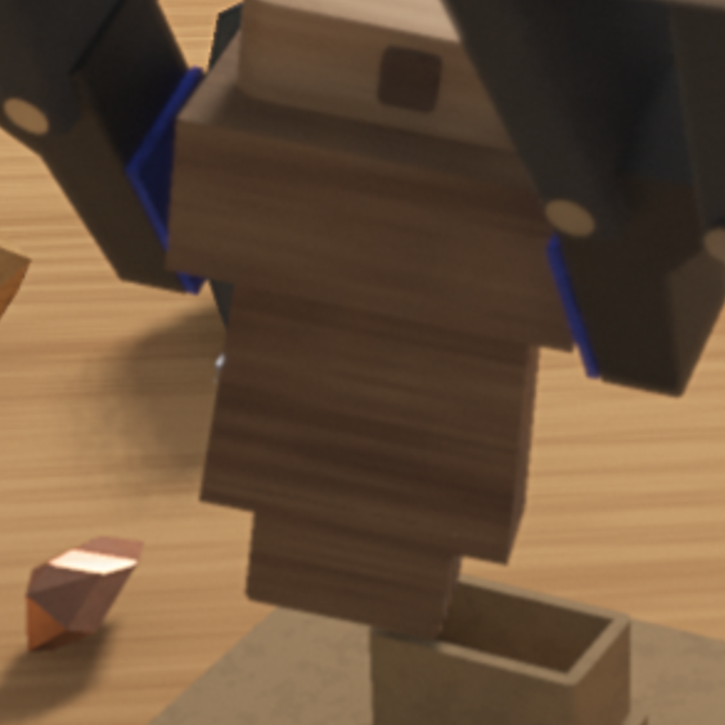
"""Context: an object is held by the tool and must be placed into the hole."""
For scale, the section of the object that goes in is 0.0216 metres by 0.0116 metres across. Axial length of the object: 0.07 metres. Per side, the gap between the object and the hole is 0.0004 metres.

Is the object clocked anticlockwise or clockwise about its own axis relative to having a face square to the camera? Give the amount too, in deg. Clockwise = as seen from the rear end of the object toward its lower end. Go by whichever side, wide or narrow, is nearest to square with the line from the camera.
Clockwise, 8.6°
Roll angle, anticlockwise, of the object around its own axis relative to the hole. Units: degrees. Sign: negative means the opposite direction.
16.9
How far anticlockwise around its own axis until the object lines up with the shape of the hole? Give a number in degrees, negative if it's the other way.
-16.9
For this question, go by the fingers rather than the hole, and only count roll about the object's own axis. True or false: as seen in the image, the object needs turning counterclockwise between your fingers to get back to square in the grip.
False
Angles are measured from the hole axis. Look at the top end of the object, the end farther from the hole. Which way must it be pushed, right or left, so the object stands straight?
Left
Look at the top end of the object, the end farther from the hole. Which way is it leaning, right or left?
Right
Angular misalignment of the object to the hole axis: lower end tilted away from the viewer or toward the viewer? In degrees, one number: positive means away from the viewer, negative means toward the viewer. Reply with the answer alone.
4.9
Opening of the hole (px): (500, 623)
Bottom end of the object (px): (353, 591)
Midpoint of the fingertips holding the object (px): (416, 282)
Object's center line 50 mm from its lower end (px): (405, 190)
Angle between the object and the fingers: 29.0°
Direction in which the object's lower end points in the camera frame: [-0.17, 0.85, 0.50]
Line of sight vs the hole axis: 57.9°
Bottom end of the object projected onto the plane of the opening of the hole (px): (354, 628)
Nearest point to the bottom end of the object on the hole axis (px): (499, 586)
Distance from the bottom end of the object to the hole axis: 16.1 mm
